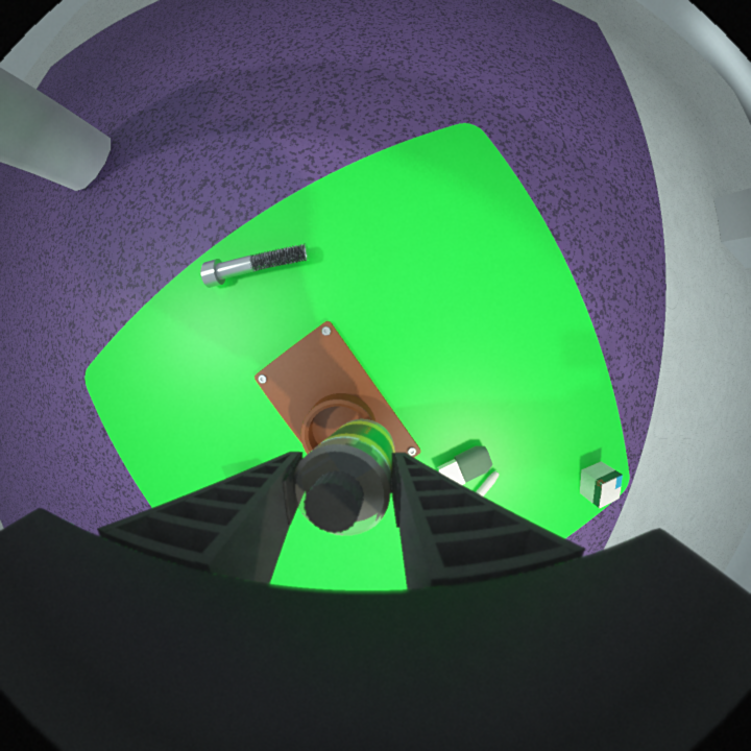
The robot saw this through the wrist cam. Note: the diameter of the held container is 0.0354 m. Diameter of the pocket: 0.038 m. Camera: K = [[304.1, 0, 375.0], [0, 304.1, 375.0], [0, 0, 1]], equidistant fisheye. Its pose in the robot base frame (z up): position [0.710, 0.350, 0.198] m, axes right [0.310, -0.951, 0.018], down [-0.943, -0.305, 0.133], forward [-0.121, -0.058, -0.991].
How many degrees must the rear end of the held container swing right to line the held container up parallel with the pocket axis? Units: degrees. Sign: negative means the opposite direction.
7

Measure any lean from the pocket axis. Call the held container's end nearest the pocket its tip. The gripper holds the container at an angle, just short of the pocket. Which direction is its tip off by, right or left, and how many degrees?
Right, 7 degrees

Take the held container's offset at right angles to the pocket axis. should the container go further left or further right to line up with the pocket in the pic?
further left

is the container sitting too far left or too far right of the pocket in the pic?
too far right

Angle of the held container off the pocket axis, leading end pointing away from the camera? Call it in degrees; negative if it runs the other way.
7

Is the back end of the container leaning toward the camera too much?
Yes

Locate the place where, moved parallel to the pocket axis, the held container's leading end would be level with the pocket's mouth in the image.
(363, 440)

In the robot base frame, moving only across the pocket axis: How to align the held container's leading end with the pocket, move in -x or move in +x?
-x

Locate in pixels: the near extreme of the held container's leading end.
(368, 422)

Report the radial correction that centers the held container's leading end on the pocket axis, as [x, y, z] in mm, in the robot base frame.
[-3.2, 15.0, 0.0]

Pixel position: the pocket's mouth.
(338, 437)

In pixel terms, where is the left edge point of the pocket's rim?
(307, 431)

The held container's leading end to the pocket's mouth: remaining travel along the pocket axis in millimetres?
16 mm

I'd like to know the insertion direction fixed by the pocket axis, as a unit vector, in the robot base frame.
[0.00, 0.00, -1.00]

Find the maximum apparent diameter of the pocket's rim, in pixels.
63 px

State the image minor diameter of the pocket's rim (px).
58 px

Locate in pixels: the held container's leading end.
(363, 449)

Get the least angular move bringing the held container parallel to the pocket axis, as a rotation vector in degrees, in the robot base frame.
[8, -5, 0]

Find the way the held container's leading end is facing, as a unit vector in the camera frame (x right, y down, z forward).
[0.09, 0.00, 1.00]

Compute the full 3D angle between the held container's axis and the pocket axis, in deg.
10°
